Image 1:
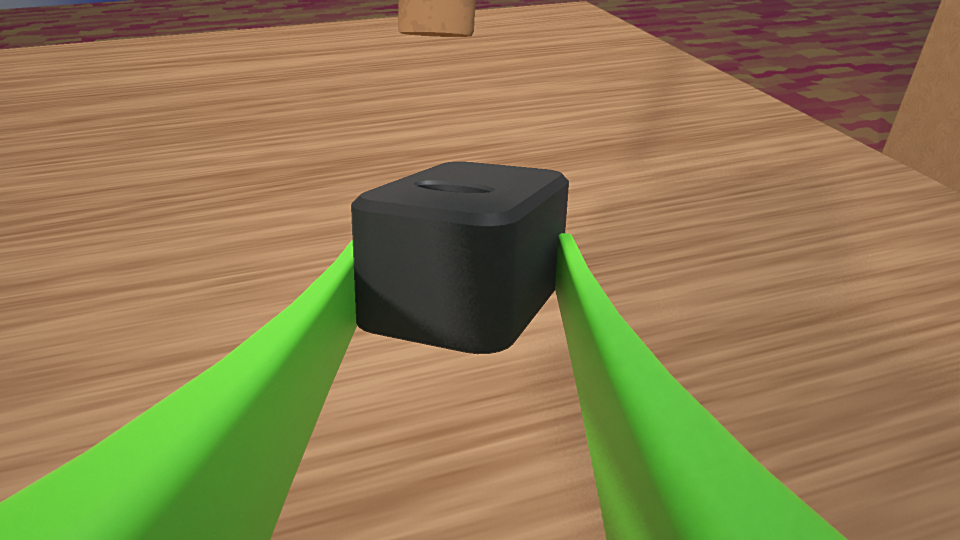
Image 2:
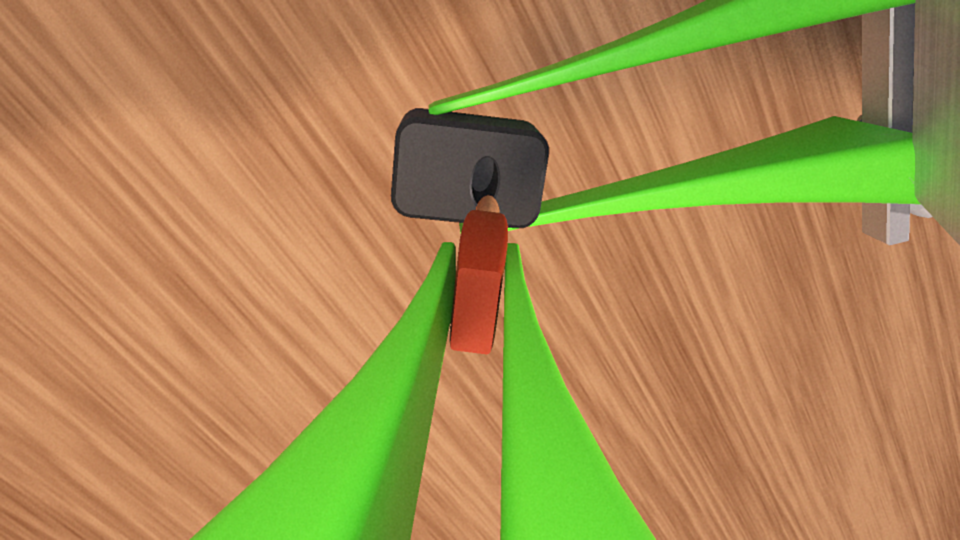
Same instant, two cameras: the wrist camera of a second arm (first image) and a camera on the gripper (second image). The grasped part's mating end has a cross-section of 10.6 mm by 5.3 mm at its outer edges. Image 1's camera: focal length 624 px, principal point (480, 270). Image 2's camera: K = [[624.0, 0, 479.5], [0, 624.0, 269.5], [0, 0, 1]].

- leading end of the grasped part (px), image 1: (435, 34)
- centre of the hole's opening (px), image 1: (453, 186)
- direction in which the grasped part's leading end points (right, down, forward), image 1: [-0.07, 0.96, 0.25]
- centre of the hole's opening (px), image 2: (484, 182)
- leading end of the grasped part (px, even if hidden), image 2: (486, 221)
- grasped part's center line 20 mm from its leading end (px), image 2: (482, 254)
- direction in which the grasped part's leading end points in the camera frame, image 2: [0.04, -0.34, 0.94]
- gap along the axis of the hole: 19.7 mm
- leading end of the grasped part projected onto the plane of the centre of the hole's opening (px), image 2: (481, 196)
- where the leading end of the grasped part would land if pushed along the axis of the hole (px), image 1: (434, 183)
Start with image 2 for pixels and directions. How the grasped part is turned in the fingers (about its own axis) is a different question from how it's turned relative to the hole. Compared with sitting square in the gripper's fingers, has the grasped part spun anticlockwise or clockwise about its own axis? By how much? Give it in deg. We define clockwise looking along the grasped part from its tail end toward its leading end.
6.3° clockwise
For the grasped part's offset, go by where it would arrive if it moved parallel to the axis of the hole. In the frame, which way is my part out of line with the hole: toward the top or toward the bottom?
bottom
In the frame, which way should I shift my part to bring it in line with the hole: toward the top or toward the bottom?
top
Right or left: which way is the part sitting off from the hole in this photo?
left
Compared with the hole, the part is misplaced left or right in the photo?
Left
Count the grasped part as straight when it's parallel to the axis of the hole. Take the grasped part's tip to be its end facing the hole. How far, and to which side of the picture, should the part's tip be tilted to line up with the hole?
5.2° to the left
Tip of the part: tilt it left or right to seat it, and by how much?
Left by 5.2°
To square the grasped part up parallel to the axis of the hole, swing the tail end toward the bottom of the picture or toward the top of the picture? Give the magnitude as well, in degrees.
1.0° down
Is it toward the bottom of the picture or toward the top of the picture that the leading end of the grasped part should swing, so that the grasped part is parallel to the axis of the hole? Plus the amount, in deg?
1.0° up
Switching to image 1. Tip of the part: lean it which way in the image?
Right
